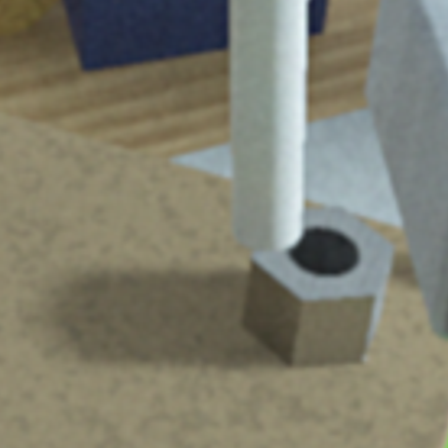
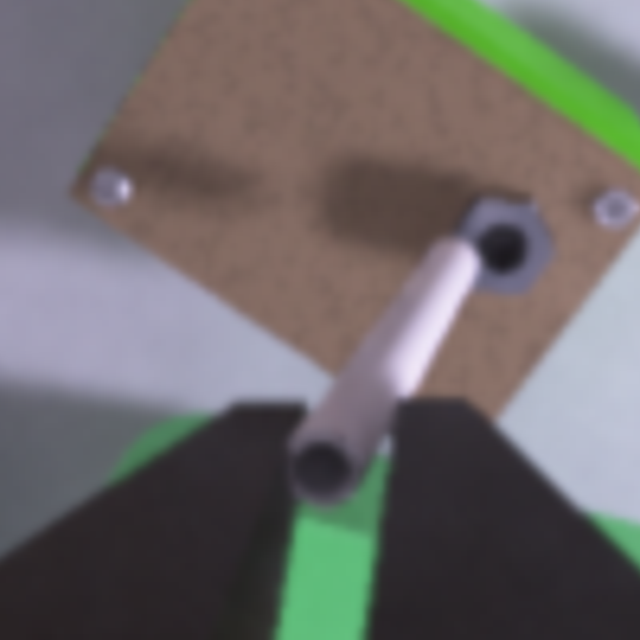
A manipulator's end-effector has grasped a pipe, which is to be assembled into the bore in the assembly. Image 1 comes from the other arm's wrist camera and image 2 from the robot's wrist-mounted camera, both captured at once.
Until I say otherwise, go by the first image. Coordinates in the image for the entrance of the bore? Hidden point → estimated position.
(323,251)
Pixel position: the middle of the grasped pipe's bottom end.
(266,228)
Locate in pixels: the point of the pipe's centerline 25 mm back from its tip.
(267,40)
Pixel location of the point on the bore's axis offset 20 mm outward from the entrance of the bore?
(348,111)
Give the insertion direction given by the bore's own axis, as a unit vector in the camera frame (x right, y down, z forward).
[-0.03, 0.79, 0.61]
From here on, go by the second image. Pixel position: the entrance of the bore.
(502,248)
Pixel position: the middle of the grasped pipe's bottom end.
(452,262)
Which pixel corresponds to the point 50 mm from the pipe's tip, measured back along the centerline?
(401,342)
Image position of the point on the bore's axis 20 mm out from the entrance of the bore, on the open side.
(503,280)
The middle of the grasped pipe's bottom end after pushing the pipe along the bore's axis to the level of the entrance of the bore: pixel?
(452,254)
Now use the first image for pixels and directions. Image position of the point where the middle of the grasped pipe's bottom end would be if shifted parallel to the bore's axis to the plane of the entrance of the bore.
(260,266)
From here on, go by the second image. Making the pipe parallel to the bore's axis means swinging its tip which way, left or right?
left
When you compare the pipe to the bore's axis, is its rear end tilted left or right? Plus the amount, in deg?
left, 5 degrees
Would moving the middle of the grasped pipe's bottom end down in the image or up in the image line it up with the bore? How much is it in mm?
up, 1 mm
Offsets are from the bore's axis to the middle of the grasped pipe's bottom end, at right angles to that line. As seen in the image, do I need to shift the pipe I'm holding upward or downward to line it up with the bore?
upward
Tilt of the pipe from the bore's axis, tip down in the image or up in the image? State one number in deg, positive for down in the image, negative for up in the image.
+3
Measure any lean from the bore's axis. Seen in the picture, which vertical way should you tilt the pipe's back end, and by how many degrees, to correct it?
Down, 3°
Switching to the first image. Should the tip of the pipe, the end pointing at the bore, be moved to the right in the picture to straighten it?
No
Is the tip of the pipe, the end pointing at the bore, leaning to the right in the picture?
Yes
